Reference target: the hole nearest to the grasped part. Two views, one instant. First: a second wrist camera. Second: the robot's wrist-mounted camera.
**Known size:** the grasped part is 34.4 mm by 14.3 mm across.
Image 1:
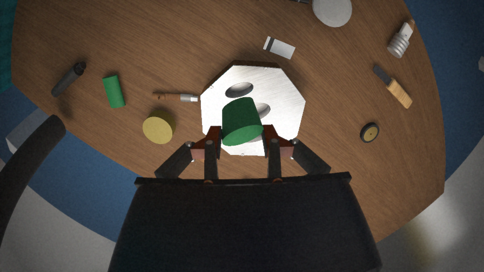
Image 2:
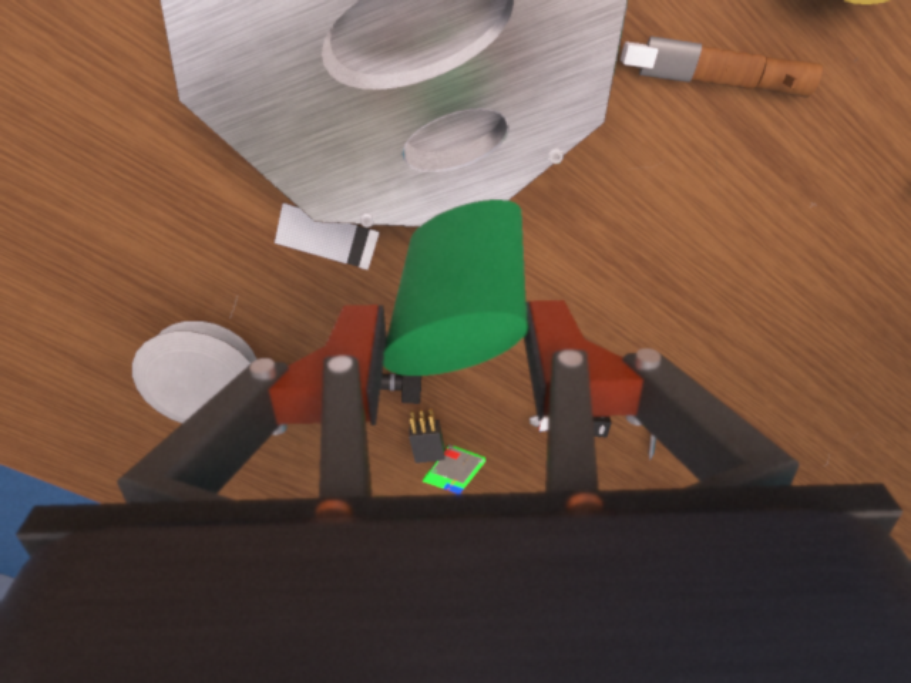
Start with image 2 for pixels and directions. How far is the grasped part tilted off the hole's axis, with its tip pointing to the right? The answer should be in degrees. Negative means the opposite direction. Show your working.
Tip at (464, 228)
50 mm back along its center line: (453, 330)
If it were straight, that would be at (470, 326)
The difference has a component of 17.1 px to the left
At about 4.41 px/mm, that's 17.1 / 4.41 = 3.9 mm
Its back end leans asin(3.9 / 50) = 4° that way, so its tip points to the right
=> +4

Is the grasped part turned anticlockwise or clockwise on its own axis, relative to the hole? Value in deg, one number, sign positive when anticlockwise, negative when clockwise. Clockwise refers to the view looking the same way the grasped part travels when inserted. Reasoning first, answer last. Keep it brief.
Across its tip, its midline runs from (412, 246) to (519, 209)
Matched to the hole, that would run from (411, 243) to (520, 212)
So it's rolled about 3° anticlockwise
=> +3

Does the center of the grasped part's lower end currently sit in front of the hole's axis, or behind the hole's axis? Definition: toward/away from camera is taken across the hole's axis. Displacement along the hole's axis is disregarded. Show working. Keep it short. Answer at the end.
Image 2: tip at (464, 228), hole at (455, 141)
Image 1: tip at (237, 105), hole at (239, 90)
Let g be the gap along the axis, d the offset away from image 2's camera, and s the offset to the right in image 2
s ≈ 1.4 mm
In image 2 it looks 24.1 mm out along the axis: 0.32 g + 0.95 d - 0.01 s = 24.1
In image 1 it looks 15.5 mm out along the axis: 0.37 g - 0.93 d + 0.05 s = 15.5
Solving: g = 57.1 mm, d = 6.1 mm
=> Behind

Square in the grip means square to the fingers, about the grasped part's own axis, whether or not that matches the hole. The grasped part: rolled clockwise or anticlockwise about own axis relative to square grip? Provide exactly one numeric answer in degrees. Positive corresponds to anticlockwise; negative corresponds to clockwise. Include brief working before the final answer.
Across its tip, its midline runs from (412, 246) to (519, 209)
Square in the fingers, that would run from (407, 227) to (522, 228)
So it's rolled about 21° anticlockwise
=> +21

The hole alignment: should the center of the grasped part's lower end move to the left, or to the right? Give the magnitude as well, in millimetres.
Left, 1.4 mm

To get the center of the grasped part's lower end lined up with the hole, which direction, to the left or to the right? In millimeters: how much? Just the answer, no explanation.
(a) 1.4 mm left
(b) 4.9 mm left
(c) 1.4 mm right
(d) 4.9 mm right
a
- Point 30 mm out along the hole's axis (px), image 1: (239, 99)
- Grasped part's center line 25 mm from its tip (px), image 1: (239, 117)
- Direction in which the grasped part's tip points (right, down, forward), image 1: [-0.09, -0.56, 0.82]
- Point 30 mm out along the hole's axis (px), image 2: (456, 173)
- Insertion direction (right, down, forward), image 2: [-0.02, -0.59, 0.81]
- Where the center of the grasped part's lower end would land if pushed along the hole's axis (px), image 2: (460, 157)
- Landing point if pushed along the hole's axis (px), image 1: (237, 86)

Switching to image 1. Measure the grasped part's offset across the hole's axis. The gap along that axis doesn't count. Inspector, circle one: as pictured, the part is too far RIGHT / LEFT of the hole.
Left

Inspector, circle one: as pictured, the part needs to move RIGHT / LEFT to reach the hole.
Right
